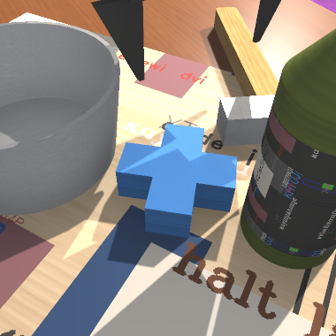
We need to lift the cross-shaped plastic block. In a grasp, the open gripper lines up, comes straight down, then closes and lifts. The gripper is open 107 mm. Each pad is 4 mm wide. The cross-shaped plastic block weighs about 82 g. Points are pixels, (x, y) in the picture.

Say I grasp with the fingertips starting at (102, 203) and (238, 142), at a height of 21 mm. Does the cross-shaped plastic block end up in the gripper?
Yes
